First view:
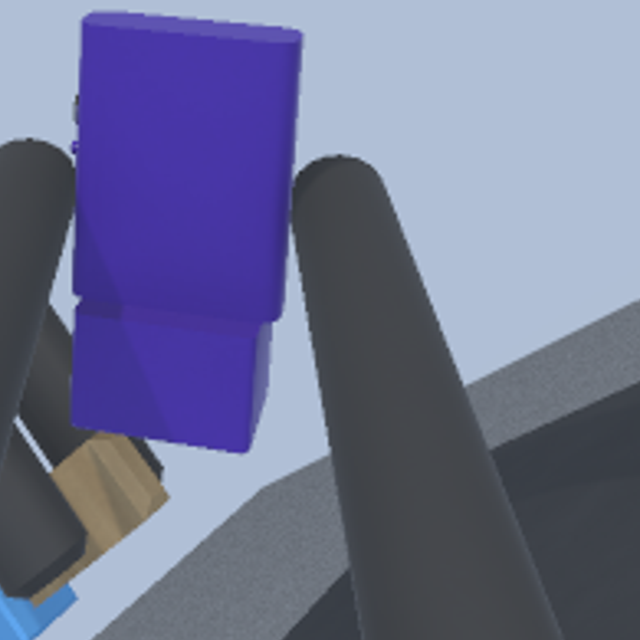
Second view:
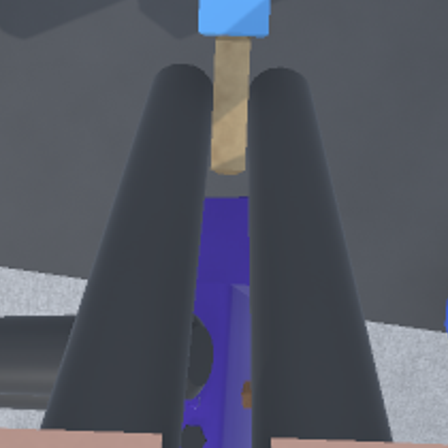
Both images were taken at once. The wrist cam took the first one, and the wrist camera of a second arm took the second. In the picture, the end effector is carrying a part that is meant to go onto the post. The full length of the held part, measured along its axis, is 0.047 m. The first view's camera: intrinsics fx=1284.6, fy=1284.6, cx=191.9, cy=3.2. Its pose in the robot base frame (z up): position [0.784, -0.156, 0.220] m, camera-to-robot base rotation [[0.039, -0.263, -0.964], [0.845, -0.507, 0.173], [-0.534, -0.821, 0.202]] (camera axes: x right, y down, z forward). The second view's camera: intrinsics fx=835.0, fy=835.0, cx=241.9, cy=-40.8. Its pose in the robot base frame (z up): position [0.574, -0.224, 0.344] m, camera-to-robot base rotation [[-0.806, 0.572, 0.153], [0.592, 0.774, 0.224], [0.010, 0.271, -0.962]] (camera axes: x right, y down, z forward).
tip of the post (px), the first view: (136, 463)
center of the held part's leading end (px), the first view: (171, 408)
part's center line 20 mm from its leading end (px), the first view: (180, 250)
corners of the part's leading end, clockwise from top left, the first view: (104, 365), (269, 390), (248, 457), (67, 427)
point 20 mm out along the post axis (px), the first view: (241, 376)
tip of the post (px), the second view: (227, 164)
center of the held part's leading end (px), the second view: (233, 213)
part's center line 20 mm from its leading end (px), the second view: (225, 334)
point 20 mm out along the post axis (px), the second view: (223, 267)
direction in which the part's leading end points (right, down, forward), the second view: [0.06, -0.85, 0.52]
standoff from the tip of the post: 8.2 mm
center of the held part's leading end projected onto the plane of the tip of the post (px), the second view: (235, 170)
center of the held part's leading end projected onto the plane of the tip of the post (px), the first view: (130, 442)
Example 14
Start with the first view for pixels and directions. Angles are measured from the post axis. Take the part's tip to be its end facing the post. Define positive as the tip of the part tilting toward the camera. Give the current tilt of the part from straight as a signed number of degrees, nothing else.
-1.8
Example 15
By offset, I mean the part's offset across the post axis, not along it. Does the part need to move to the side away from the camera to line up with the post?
No
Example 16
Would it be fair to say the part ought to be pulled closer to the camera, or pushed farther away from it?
pulled
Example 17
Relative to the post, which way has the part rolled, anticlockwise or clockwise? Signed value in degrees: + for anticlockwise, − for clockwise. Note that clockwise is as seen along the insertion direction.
18.2
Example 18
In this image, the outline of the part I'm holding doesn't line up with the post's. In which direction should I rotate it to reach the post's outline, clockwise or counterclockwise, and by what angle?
Clockwise, 18.2°.
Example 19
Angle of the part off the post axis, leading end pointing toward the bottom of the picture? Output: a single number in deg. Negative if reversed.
40.5
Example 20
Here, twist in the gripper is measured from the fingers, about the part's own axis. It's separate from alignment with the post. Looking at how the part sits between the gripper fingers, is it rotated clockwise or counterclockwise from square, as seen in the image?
Clockwise
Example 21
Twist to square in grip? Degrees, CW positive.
-11.2°
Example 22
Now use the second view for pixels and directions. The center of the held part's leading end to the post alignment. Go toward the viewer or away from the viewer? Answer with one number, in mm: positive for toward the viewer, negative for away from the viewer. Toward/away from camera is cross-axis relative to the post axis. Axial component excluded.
-2.3
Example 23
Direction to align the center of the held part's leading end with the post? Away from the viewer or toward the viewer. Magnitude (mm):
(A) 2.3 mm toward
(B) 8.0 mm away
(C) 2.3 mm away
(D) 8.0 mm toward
C
